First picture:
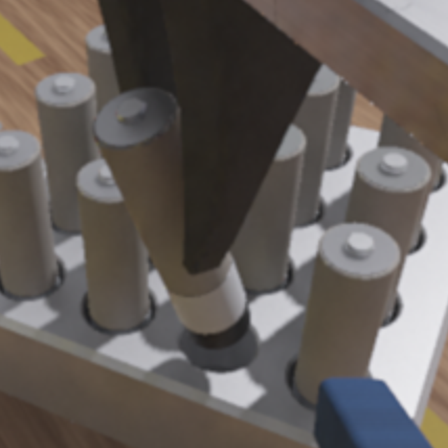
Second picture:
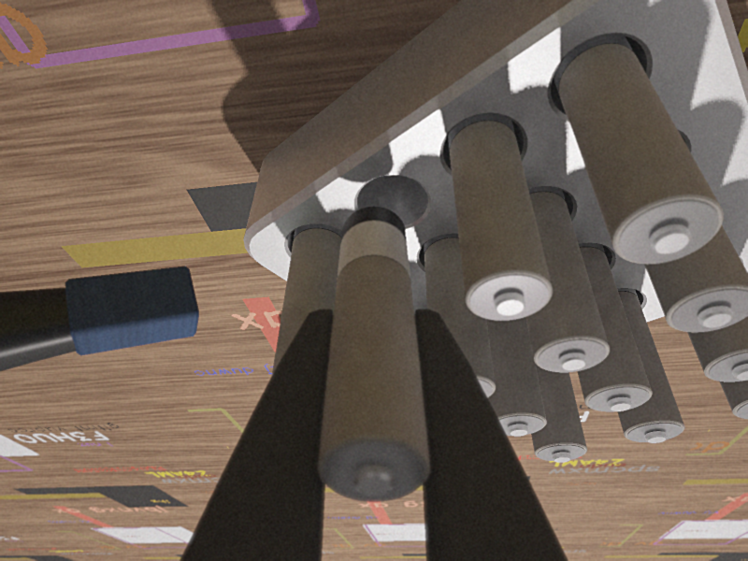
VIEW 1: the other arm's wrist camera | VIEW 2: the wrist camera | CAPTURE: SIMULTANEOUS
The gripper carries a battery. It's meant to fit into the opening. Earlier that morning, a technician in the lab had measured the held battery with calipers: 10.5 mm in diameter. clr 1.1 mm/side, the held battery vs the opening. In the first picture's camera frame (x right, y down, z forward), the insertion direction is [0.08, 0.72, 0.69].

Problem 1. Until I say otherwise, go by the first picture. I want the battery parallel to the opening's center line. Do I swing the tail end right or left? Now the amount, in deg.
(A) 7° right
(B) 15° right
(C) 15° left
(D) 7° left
B
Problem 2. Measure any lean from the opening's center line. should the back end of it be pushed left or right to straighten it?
right
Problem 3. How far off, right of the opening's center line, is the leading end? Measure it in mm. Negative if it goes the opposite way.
-0.2
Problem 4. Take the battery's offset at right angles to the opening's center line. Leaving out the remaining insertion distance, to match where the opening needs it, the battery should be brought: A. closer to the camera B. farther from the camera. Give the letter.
B
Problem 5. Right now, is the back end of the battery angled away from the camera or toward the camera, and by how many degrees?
Toward the camera, 7 degrees
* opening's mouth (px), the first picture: (218, 340)
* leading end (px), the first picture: (218, 322)
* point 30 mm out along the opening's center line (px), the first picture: (227, 205)
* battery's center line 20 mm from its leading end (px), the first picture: (185, 242)
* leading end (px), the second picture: (374, 233)
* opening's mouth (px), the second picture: (392, 204)
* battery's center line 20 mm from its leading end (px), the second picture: (374, 311)
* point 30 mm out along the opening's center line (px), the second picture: (392, 352)
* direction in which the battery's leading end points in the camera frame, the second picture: [0.00, -0.58, 0.81]
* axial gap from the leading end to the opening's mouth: 9.1 mm
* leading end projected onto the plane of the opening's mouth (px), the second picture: (375, 195)
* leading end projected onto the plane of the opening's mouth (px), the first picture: (216, 358)
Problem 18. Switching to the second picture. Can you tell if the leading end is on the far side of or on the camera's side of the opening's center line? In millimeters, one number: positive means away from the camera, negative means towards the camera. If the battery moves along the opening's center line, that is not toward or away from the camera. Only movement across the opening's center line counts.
-2.1
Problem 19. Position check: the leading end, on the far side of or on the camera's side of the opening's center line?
camera's side
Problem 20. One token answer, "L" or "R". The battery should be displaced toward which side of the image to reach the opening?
R
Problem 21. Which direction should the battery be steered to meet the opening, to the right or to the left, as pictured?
It should be steered to the right.
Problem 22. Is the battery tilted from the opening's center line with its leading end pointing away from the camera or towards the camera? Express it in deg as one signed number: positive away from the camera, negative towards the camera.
16
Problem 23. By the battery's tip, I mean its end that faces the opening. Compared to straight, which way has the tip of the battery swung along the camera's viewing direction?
Away from the camera
